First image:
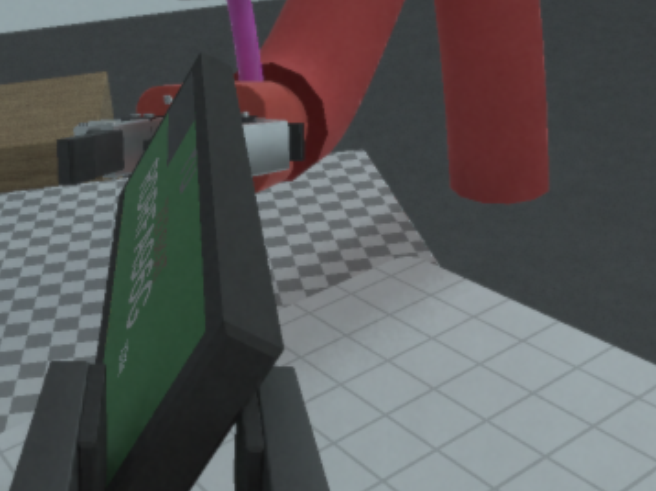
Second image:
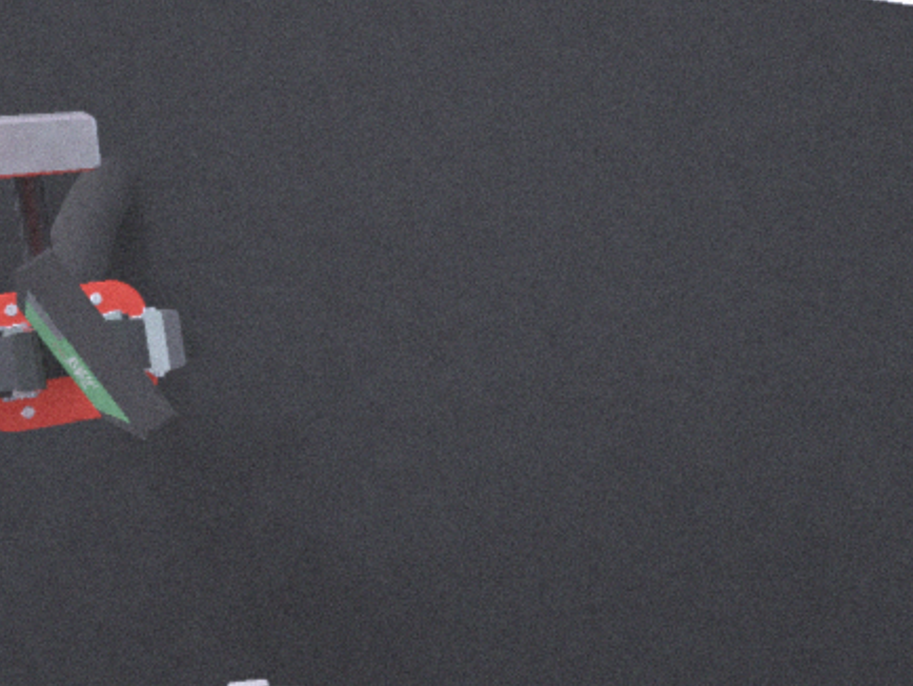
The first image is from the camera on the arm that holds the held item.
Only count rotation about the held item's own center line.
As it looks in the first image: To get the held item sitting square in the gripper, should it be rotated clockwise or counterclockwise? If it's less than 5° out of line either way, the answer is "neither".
Counterclockwise
